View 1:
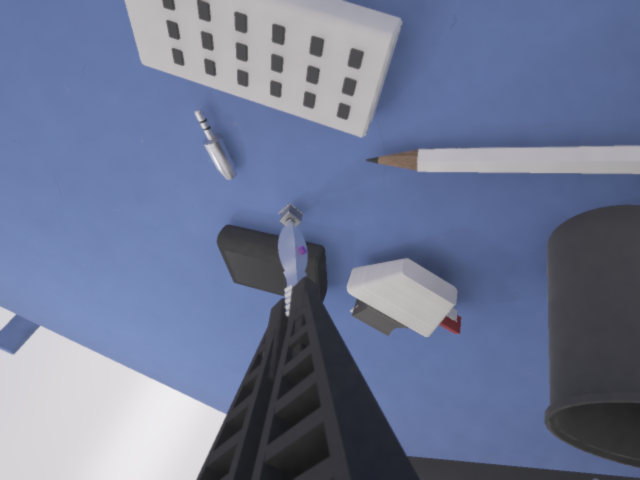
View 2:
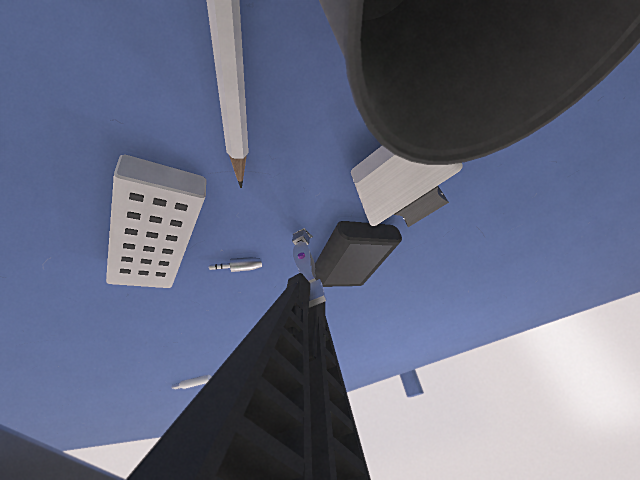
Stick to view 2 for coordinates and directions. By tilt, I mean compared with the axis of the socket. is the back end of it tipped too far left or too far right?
right

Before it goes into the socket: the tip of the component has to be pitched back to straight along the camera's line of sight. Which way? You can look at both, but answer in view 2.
Toward the lens

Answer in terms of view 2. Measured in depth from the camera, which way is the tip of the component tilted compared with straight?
Away from the camera

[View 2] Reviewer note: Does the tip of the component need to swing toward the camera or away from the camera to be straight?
The tip needs to swing 6.5° toward the camera.
